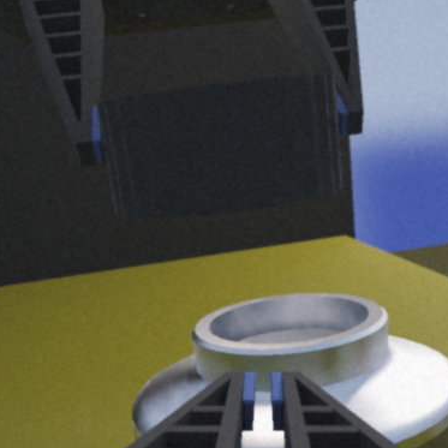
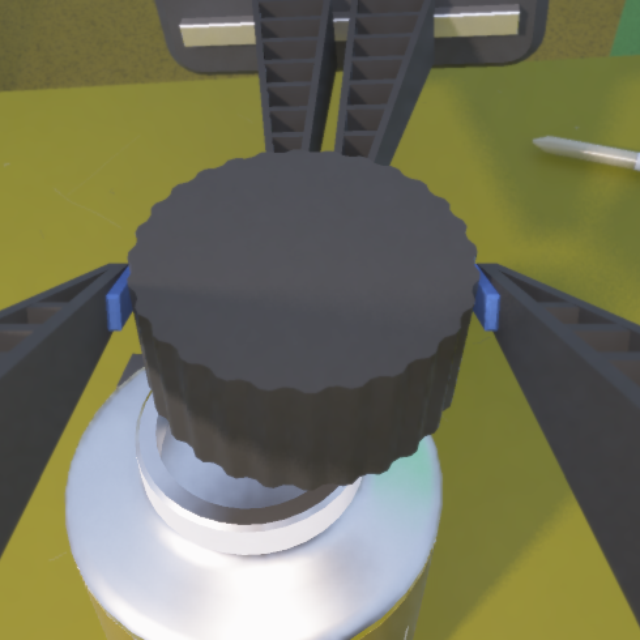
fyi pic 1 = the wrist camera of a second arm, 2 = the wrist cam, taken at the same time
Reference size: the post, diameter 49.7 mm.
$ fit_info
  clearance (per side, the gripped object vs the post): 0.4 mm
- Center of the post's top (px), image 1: [288, 317]
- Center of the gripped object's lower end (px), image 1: [229, 198]
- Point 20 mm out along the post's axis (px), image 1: [280, 239]
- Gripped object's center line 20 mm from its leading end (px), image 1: [218, 112]
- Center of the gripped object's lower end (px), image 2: [302, 352]
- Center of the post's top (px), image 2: [251, 422]
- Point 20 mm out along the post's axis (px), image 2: [247, 361]
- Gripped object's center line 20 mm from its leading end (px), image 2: [303, 274]
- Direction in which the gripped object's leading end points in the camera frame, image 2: [-0.01, 0.72, 0.69]
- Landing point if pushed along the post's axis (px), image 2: [302, 447]
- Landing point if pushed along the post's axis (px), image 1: [243, 316]
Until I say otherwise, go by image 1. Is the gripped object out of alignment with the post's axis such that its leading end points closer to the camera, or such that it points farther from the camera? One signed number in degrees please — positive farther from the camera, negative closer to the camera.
-1
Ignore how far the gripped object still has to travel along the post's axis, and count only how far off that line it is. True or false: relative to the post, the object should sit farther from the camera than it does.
False
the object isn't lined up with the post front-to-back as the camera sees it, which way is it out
back, away from the camera
